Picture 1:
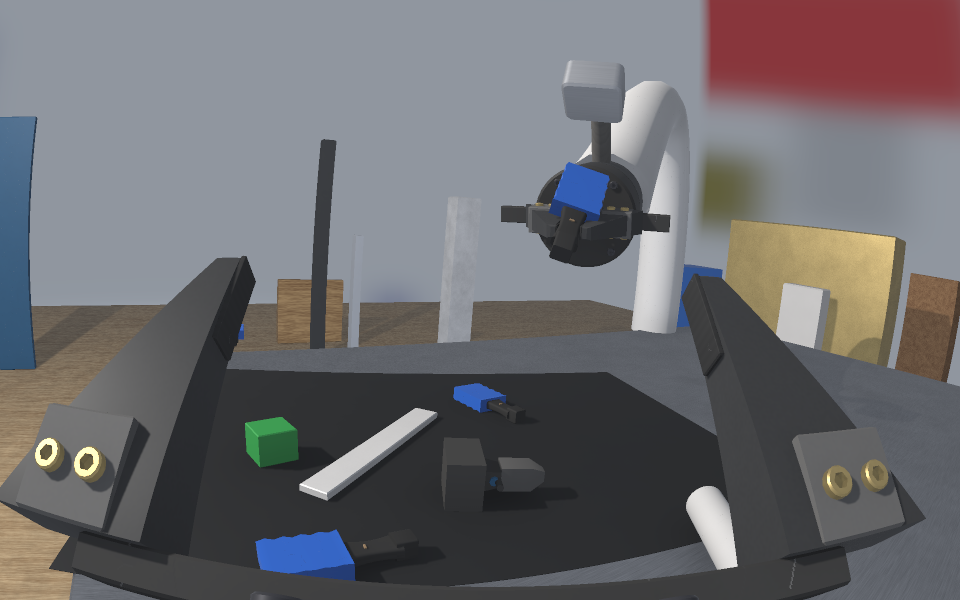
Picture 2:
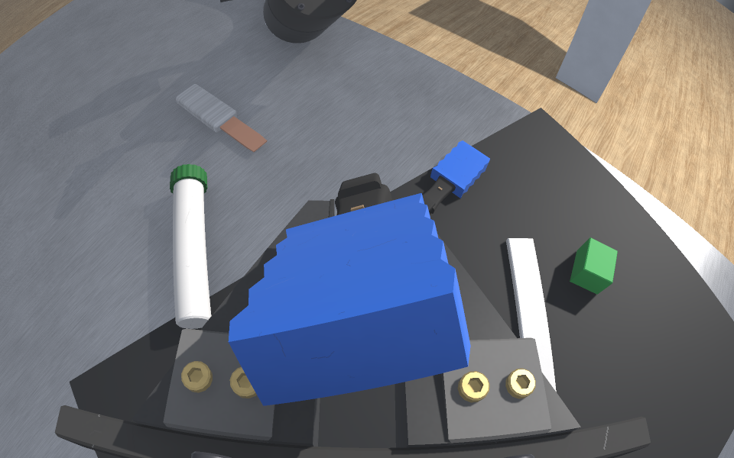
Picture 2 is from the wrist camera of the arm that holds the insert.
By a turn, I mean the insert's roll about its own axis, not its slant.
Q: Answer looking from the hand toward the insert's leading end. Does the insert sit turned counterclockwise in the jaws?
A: Yes
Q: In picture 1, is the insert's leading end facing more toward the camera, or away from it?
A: Toward
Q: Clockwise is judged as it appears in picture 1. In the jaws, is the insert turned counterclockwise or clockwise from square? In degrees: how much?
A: 19 deg clockwise
